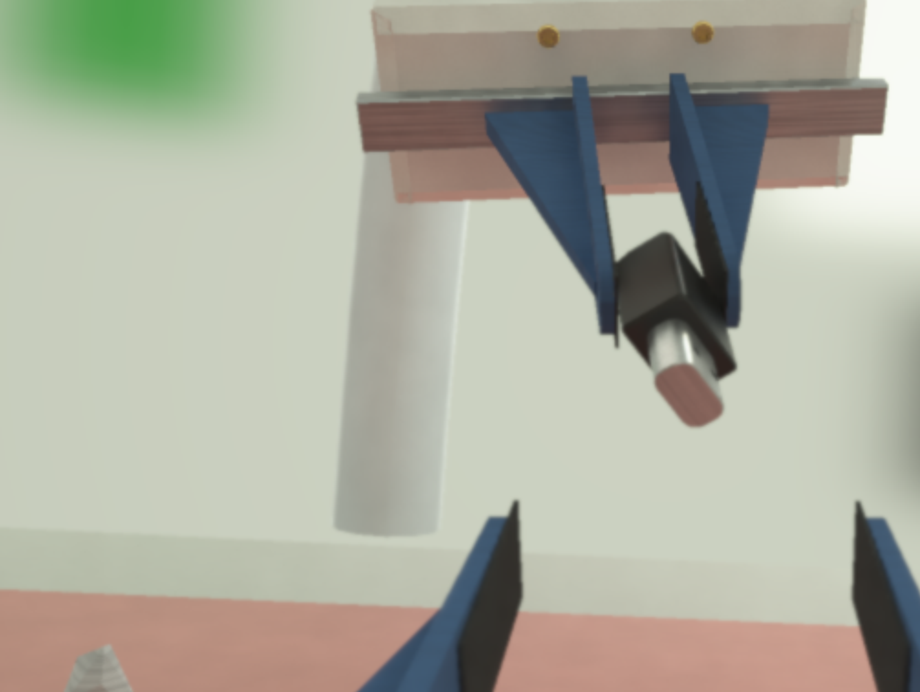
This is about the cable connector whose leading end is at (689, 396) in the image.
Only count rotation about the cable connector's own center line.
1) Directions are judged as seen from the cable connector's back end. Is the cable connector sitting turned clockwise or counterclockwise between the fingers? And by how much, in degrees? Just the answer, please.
32° clockwise

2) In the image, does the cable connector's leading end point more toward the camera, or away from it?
toward

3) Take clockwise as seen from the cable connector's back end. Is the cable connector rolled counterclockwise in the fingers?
no

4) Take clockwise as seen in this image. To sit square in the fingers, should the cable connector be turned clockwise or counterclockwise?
clockwise

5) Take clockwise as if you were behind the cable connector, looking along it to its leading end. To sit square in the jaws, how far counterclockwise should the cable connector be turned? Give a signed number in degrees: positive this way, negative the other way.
32
